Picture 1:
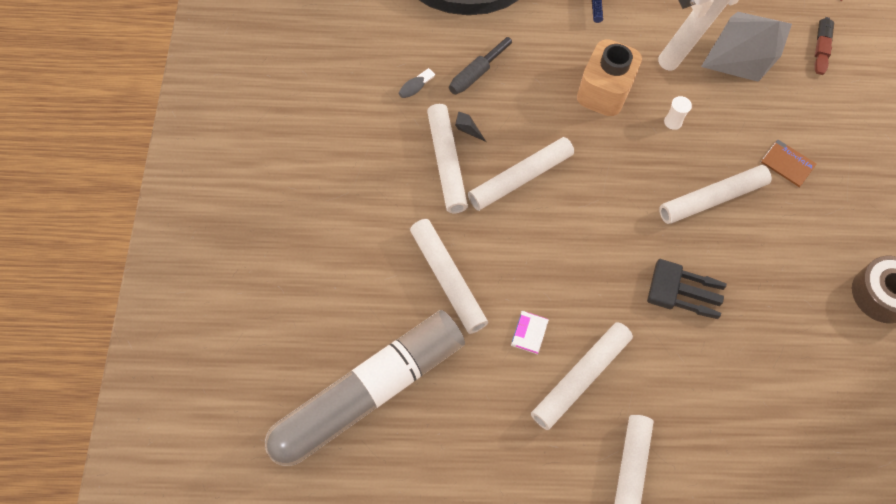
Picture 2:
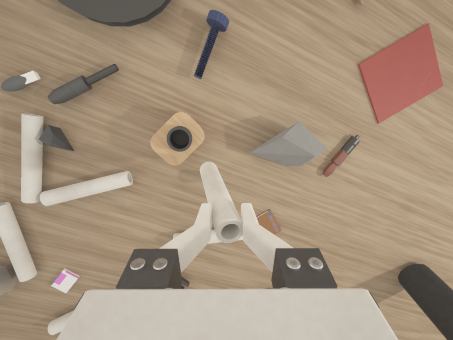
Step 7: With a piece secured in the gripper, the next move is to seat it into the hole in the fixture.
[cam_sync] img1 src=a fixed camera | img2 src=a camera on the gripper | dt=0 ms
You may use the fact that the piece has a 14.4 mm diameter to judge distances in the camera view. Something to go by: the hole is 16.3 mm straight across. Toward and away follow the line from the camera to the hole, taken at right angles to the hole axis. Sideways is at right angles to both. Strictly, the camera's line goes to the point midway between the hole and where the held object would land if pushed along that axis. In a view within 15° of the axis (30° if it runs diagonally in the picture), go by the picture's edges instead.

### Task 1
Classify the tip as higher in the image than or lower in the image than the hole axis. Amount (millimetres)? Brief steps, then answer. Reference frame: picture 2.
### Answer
Tip at [208, 169], hole at [179, 139]
Gap along the axis ≈ 12.0 mm
Pushed straight in, it lands at [207, 166]
Its miss has a component of 27.9 px down in the image
Scale that way ≈ 1.15 px/mm
Offset = 27.9 / 1.15 = 24.3 mm
So: lower, 24.3 mm
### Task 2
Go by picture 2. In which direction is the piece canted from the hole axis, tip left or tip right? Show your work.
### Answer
Tip at [208, 169]
50 mm back along its center line: [219, 200]
If it were straight, that would be at [212, 189]
The difference has a component of 6.5 px right
At about 1.63 px/mm, that's 6.5 / 1.63 = 4.0 mm
Its rear end leans asin(4.0 / 50) = 5° that way, so its tip points left
So: left
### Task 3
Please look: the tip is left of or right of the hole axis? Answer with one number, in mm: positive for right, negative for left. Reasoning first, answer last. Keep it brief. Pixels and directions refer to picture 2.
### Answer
Tip at [208, 169], hole at [179, 139]
Gap along the axis ≈ 12.0 mm
Pushed straight in, it lands at [207, 166]
Its miss has a component of 27.3 px right
Scale that way ≈ 1.17 px/mm
Offset = 27.3 / 1.17 = 23.3 mm
So: 23.3
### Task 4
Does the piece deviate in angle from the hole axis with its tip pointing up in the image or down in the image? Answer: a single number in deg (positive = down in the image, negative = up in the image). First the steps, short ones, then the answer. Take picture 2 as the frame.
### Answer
Tip at [208, 169]
50 mm back along its center line: [219, 200]
If it were straight, that would be at [212, 189]
The difference has a component of 11.5 px down in the image
At about 1.54 px/mm, that's 11.5 / 1.54 = 7.5 mm
Its rear end leans asin(7.5 / 50) = 9° that way, so its tip points up in the image
So: -9
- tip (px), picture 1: [668, 61]
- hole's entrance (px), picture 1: [618, 55]
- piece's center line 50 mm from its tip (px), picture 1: [701, 18]
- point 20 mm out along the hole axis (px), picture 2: [177, 142]
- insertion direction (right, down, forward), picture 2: [-0.13, -0.24, 0.96]
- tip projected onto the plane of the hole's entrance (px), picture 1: [663, 72]
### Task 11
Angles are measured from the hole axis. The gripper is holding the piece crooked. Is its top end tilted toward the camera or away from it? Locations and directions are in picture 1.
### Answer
toward
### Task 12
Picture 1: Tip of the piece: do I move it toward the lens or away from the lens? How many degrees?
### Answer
Toward the lens, 3°
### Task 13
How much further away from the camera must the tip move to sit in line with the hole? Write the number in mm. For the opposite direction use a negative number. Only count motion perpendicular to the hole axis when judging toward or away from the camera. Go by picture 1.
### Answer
1.2
